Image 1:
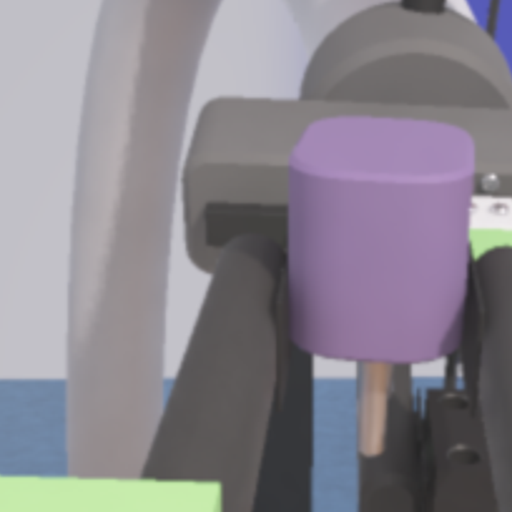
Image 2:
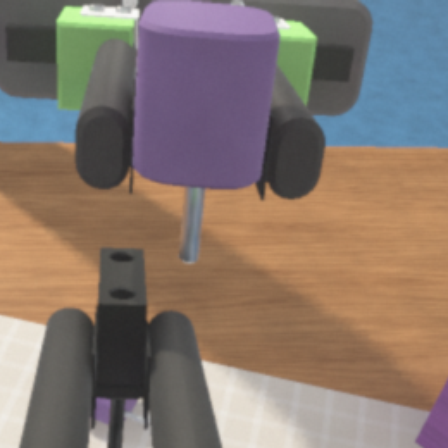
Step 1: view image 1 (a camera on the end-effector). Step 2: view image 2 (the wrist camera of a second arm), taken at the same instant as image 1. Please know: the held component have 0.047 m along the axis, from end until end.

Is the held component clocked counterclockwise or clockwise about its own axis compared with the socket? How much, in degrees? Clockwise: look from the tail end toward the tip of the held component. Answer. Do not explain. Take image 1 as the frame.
6° clockwise

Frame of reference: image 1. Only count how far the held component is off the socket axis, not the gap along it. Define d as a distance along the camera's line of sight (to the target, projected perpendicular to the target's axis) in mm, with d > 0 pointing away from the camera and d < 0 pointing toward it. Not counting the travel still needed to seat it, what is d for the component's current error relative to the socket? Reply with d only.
-9

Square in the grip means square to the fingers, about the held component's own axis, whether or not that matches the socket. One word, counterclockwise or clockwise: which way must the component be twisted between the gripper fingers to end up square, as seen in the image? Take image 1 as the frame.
counterclockwise

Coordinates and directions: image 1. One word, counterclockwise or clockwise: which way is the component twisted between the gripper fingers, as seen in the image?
clockwise
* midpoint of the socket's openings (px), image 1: (459, 427)
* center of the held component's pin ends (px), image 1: (375, 422)
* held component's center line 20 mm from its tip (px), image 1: (379, 311)
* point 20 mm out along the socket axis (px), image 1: (468, 322)
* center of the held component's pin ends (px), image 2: (189, 242)
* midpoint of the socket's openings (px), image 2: (122, 274)
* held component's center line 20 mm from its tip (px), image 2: (197, 154)
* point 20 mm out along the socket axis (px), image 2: (125, 185)
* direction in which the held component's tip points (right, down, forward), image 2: [-0.07, 0.81, 0.59]
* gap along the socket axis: 0.5 cm
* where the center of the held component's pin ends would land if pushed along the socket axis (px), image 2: (187, 262)
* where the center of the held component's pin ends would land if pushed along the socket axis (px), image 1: (374, 448)

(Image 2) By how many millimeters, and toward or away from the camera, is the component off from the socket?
9 mm away from the camera.

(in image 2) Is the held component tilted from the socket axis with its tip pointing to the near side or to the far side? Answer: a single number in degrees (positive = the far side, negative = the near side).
1

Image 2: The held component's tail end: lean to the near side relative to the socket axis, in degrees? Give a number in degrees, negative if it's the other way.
1
